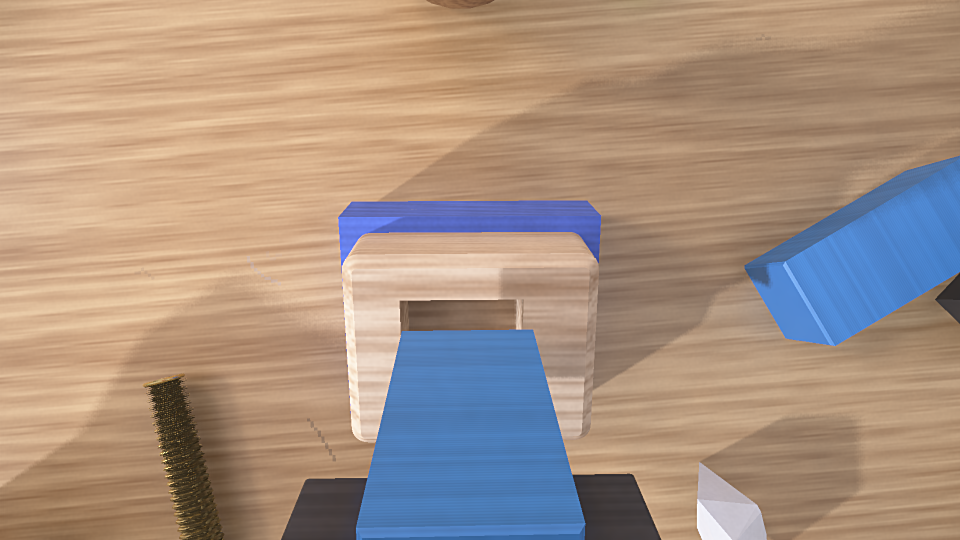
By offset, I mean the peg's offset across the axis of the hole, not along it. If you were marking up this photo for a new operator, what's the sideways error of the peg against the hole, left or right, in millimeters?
Right, 0.9 mm
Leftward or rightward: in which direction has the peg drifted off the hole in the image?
Rightward
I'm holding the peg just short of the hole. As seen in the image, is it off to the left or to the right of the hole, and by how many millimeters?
To the right, 0.9 mm
